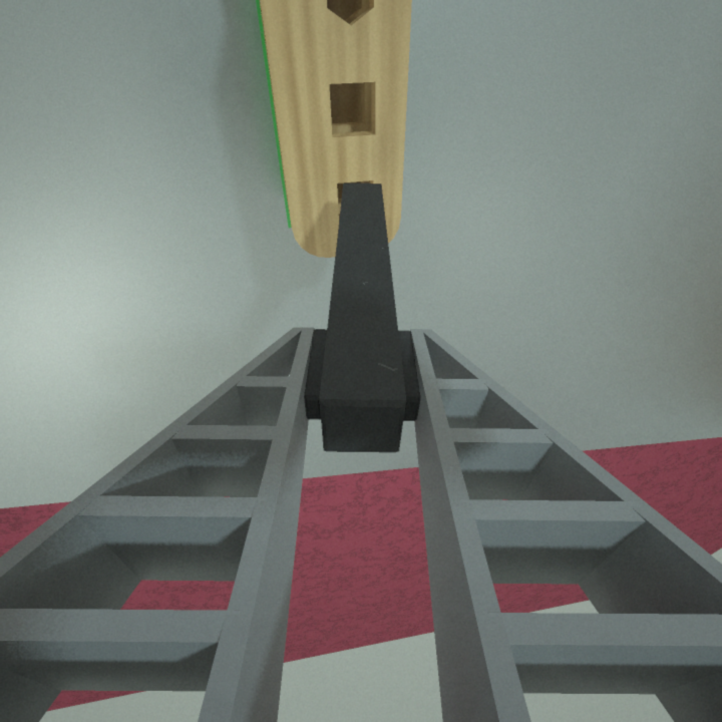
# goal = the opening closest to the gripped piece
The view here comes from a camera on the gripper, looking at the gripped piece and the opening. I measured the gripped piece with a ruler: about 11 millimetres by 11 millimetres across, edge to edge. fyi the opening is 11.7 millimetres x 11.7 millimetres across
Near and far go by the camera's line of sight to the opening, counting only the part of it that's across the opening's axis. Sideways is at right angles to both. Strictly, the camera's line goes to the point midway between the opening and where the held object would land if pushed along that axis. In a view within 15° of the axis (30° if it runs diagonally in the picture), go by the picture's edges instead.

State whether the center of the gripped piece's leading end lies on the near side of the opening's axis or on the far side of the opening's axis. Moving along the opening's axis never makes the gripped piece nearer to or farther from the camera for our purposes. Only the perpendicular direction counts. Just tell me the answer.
near side
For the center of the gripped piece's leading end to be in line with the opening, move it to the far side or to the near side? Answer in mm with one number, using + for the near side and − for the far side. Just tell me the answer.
-4
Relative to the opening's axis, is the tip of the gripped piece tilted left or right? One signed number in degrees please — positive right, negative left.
+10
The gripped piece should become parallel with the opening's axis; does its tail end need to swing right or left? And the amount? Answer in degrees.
right, 10 degrees
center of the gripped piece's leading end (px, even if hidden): (362, 201)
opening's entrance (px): (355, 200)
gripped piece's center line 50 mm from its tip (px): (362, 291)
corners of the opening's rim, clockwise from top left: (336, 183), (373, 180), (373, 216), (338, 220)
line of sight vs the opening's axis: 22 degrees
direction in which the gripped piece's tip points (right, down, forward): [0.00, -0.66, 0.75]
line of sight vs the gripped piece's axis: 20 degrees
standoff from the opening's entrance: 12 mm
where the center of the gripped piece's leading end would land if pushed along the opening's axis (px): (354, 188)
